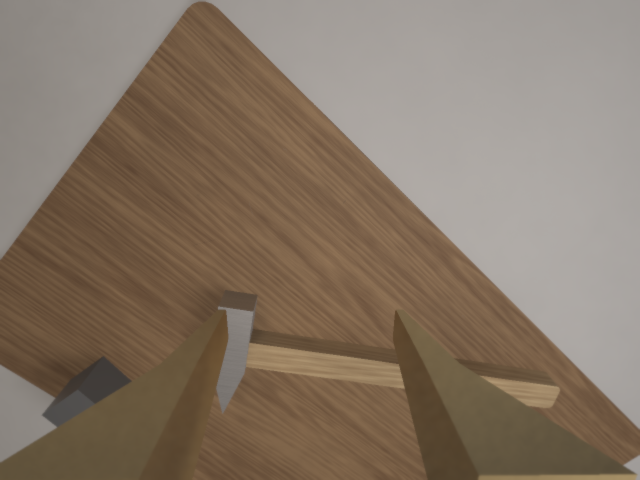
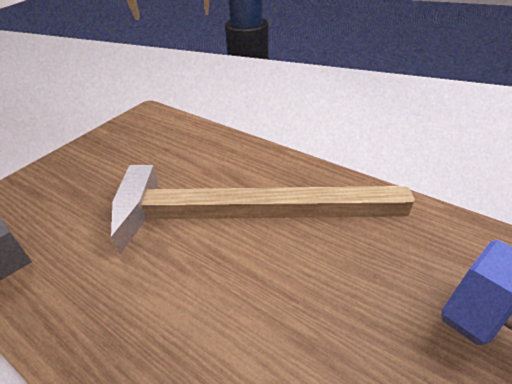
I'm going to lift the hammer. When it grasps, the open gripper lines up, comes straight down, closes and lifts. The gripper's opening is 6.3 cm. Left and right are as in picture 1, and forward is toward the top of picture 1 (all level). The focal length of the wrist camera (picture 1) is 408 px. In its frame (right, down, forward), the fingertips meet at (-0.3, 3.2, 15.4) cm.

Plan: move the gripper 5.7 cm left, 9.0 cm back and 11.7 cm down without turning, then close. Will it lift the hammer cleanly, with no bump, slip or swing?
No.

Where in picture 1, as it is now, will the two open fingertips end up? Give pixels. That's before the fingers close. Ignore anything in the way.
(189, 342) and (276, 342)

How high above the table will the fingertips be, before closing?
3.1 cm
